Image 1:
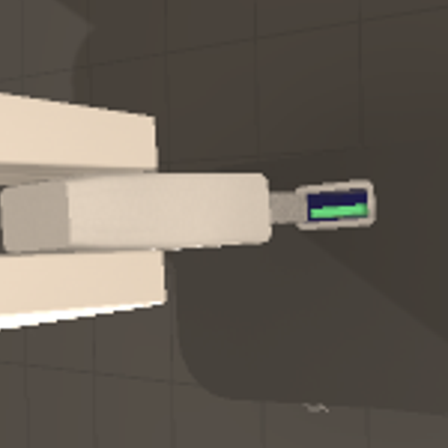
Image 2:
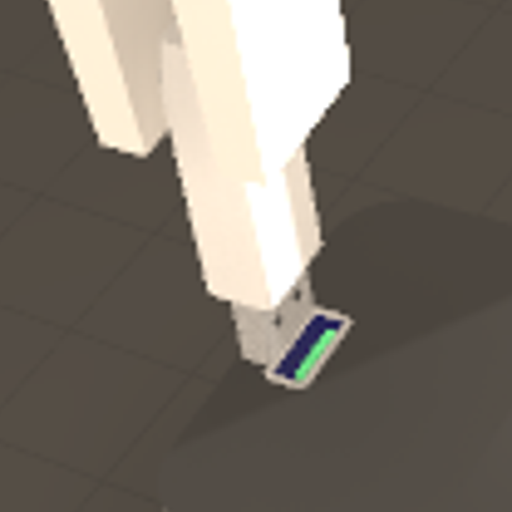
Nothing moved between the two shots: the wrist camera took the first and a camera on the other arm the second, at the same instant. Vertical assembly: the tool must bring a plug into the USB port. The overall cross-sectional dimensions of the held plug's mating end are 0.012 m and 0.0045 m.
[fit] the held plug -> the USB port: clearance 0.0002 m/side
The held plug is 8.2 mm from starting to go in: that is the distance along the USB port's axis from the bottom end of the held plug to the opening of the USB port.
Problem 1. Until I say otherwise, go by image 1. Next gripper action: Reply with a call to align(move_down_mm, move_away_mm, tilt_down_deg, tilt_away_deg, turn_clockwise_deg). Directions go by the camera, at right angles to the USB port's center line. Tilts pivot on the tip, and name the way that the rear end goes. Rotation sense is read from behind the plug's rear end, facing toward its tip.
align(-0.7, -5.4, -1, 2, 1)
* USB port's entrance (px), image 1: (333, 205)
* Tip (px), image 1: (275, 209)
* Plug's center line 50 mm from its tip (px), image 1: (51, 216)
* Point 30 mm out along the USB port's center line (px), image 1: (215, 204)
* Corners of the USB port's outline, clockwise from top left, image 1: (300, 193), (366, 187), (368, 217), (302, 223)
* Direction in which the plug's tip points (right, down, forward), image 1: [0.70, -0.02, 0.71]
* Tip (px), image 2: (279, 334)
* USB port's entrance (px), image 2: (308, 347)
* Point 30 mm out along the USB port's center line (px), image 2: (267, 188)
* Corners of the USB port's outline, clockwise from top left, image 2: (315, 313), (344, 322), (301, 382), (271, 373)
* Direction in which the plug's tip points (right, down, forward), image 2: [0.07, 0.67, 0.74]
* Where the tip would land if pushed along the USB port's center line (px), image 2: (290, 375)
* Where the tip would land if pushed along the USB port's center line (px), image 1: (305, 209)
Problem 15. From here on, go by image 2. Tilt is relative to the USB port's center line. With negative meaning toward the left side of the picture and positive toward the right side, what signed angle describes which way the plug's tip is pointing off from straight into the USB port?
-2°
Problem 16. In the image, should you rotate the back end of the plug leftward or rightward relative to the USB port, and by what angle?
Leftward, 2°
